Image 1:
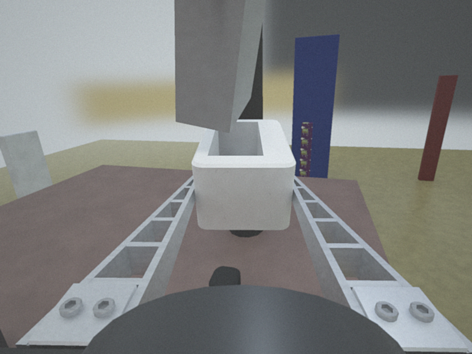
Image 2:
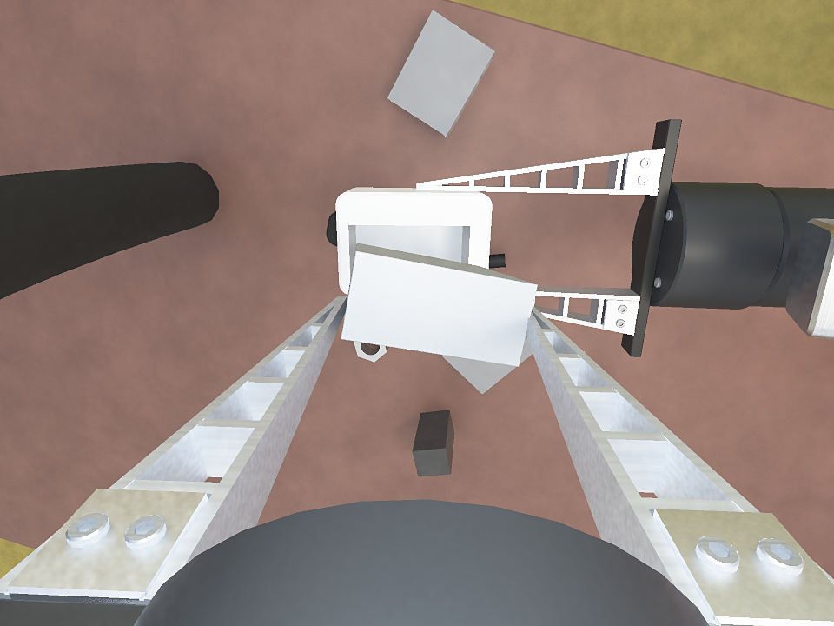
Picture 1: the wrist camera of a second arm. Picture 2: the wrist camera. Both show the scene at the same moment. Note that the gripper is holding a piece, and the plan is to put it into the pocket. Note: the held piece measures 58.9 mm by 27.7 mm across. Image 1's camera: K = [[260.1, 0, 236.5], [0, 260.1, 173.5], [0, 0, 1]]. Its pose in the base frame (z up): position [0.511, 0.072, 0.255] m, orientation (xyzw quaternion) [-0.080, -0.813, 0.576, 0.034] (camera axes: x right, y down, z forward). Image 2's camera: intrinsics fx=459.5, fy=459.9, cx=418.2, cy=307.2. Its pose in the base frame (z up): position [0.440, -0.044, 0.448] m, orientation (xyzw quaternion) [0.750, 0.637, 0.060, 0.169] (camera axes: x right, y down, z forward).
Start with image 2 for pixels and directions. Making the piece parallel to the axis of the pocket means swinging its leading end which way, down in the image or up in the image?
Up

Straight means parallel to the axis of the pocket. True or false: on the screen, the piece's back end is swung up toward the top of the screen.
True

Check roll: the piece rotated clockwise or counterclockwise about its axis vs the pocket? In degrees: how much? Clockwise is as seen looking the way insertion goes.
11° clockwise

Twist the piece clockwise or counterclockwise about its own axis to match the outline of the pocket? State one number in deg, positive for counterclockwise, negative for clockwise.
+11

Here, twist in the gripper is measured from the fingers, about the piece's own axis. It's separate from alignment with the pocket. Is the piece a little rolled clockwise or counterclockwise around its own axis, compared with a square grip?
Clockwise

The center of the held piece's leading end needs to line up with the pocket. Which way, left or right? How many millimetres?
1.8 mm left

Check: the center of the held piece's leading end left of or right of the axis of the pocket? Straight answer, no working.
Right

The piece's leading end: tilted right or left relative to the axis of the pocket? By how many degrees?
6° left

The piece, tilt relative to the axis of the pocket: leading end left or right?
Left

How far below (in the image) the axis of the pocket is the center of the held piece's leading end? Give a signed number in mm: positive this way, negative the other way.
+10.3

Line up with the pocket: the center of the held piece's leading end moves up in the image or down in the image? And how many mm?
10.3 mm up
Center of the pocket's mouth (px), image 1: (236, 135)
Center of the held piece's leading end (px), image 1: (218, 108)
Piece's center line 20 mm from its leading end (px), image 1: (221, 72)
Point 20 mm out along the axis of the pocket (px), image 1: (236, 103)
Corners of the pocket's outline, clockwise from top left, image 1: (217, 121), (258, 121), (263, 155), (207, 155)
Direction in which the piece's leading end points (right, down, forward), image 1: [-0.12, 0.82, 0.56]
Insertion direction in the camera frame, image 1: [0.01, 0.88, 0.47]
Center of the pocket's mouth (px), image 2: (409, 254)
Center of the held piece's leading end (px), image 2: (413, 283)
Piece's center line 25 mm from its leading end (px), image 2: (420, 290)
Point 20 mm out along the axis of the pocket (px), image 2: (409, 263)
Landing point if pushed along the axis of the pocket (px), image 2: (413, 274)
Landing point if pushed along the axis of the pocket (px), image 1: (219, 137)

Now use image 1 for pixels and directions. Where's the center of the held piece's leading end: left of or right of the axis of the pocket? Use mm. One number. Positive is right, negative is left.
-10.4

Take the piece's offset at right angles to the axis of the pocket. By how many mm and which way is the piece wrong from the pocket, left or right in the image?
10.4 mm left
